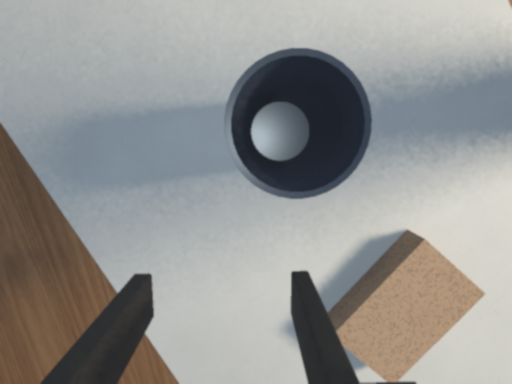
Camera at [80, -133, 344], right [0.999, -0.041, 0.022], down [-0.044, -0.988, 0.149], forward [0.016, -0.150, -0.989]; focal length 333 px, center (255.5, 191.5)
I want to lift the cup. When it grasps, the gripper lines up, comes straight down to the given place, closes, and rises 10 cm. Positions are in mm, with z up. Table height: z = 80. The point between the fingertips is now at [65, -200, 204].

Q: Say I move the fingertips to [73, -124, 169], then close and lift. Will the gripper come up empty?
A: No.
